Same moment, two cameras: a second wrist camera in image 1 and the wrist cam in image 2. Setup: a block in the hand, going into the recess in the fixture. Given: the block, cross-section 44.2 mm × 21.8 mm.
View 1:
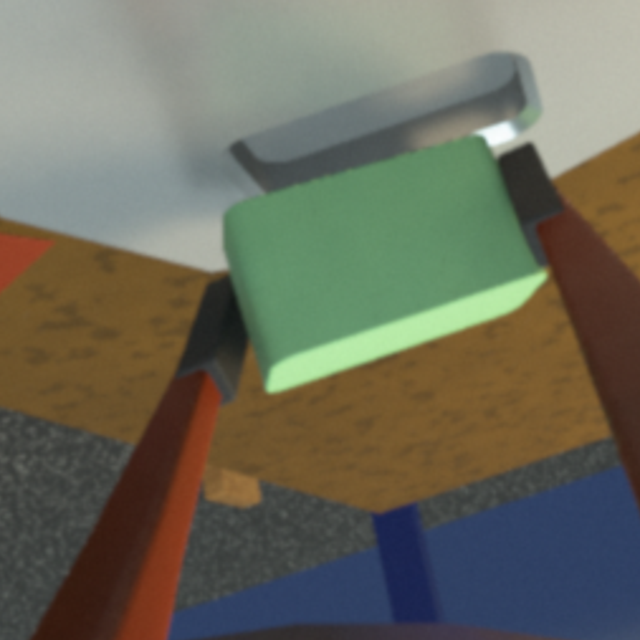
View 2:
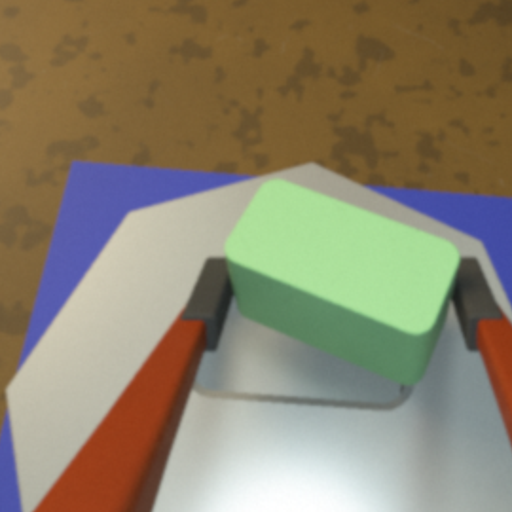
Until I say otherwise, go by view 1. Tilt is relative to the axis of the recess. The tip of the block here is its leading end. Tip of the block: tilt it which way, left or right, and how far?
5.9° to the right

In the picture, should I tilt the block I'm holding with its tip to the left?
No

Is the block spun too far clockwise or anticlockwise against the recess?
clockwise

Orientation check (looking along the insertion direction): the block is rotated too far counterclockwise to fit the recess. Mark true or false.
False

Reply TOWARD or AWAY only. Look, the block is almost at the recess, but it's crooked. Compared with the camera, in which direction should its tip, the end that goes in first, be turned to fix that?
AWAY

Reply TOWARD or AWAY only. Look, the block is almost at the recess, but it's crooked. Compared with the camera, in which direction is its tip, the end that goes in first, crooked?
TOWARD

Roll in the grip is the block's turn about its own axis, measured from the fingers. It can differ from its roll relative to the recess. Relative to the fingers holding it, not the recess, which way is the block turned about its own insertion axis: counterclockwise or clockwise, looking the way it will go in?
Clockwise

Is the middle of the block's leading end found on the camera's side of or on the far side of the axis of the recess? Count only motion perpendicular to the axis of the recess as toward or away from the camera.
Far side

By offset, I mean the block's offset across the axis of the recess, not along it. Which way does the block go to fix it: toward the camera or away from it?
Toward the camera, 7 mm.
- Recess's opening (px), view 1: [385, 137]
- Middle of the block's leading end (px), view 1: [353, 191]
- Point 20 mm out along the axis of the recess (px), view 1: [416, 251]
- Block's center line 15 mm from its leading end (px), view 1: [385, 277]
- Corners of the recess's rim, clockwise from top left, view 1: [221, 152], [513, 51], [534, 124], [274, 212]
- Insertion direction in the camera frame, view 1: [-0.23, -0.80, 0.56]
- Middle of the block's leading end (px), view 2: [341, 308]
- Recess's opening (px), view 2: [302, 338]
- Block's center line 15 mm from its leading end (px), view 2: [341, 274]
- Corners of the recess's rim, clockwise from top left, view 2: [205, 277], [407, 293], [405, 403], [188, 386]
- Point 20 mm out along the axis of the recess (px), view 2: [305, 311]
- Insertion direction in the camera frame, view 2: [-0.07, 0.50, 0.86]
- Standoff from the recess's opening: 4 mm
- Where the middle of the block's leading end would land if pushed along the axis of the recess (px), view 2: [340, 313]
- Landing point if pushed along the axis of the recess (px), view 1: [348, 170]

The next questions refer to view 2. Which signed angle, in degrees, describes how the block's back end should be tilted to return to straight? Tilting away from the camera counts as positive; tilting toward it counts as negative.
-8.9°

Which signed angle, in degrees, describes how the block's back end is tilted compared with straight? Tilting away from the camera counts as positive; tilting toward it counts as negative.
+8.9°
